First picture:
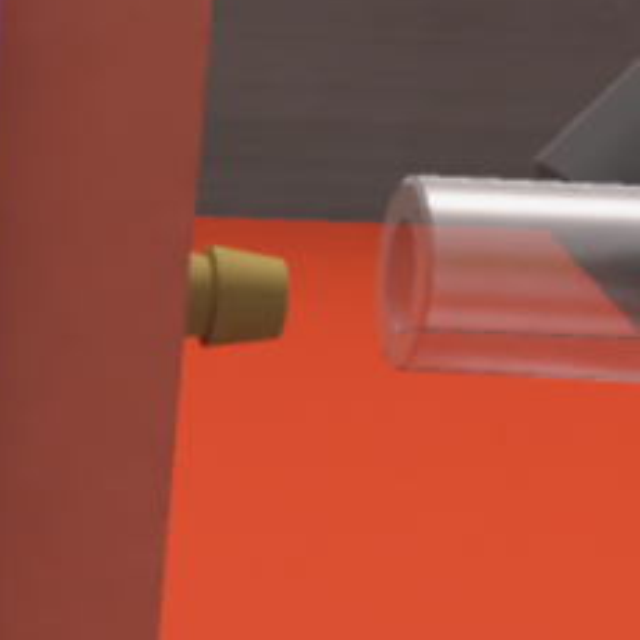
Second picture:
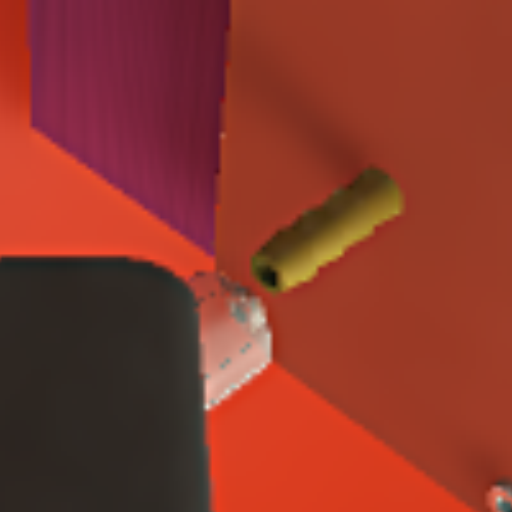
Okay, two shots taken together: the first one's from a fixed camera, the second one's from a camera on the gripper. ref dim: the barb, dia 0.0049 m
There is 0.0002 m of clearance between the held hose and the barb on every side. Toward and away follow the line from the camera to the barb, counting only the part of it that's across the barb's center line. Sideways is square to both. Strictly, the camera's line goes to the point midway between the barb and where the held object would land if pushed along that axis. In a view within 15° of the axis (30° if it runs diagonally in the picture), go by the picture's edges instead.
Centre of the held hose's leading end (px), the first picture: (400, 274)
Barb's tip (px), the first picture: (278, 299)
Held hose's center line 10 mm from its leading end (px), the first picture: (605, 283)
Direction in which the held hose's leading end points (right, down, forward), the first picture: [-1.00, -0.04, -0.08]
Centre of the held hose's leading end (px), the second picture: (231, 318)
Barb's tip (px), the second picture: (266, 273)
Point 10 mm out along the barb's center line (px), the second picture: (183, 334)
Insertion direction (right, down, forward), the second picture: [0.73, -0.43, 0.52]
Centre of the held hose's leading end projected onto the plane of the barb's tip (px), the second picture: (279, 283)
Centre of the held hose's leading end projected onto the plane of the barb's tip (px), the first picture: (281, 268)
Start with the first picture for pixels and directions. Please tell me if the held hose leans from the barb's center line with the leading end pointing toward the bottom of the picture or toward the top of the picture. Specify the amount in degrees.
0°
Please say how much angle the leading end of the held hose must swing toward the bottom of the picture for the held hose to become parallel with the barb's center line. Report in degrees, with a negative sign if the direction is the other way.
0
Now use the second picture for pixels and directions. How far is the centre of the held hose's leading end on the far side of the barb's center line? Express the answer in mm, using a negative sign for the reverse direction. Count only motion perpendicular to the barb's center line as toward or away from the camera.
-1
